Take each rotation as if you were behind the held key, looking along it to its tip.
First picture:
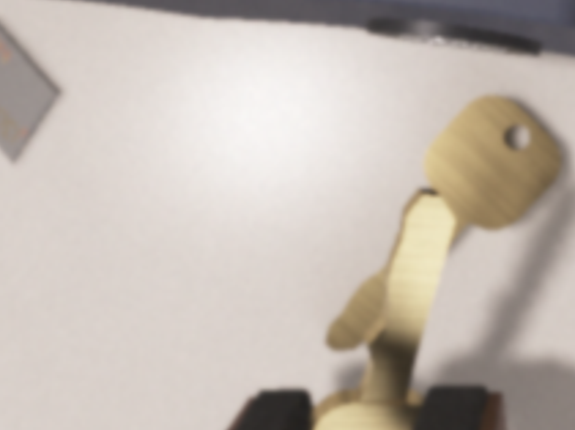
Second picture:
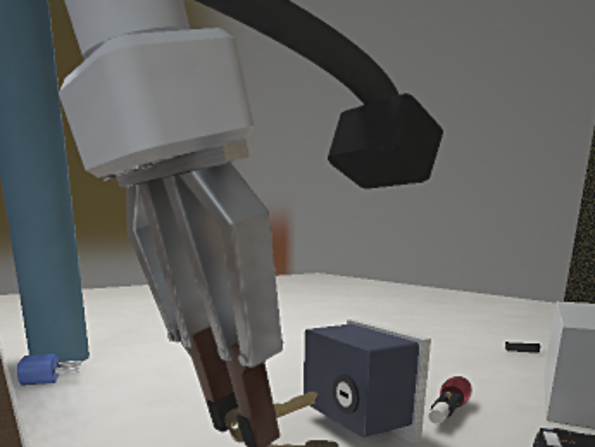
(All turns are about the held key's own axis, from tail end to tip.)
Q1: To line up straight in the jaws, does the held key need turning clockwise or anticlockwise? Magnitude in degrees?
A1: anticlockwise, 26.7°

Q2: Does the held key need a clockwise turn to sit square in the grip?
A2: no
